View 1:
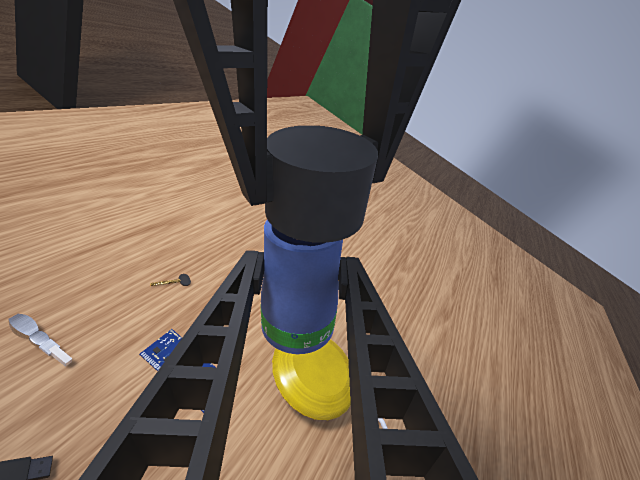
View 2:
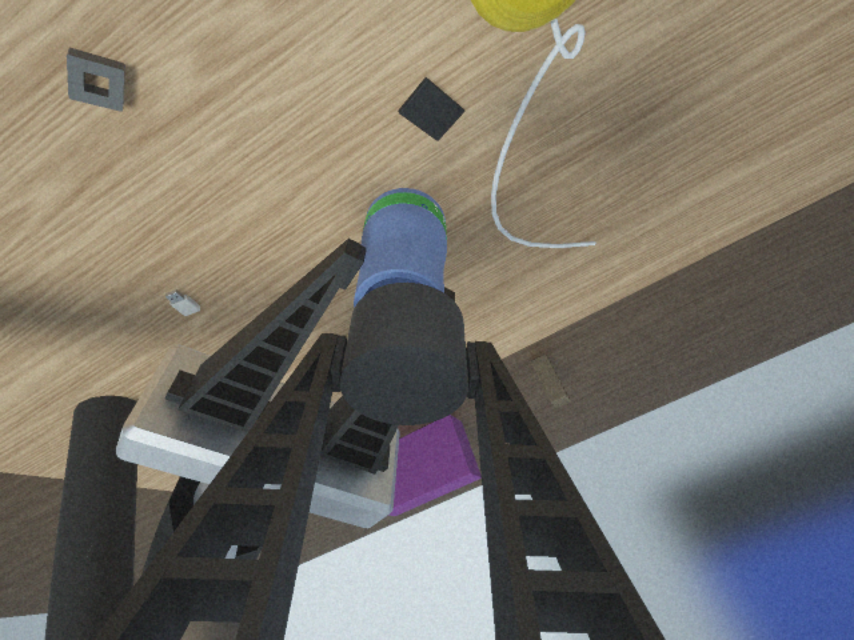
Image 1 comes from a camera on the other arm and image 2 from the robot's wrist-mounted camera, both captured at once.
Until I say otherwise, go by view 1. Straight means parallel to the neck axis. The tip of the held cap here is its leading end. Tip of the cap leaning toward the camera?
No

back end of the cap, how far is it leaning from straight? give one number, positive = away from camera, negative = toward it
-2°

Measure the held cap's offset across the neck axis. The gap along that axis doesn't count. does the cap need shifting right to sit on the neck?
no

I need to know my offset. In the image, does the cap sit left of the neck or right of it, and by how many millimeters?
Right of it, 3 mm

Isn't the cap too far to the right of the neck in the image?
Yes
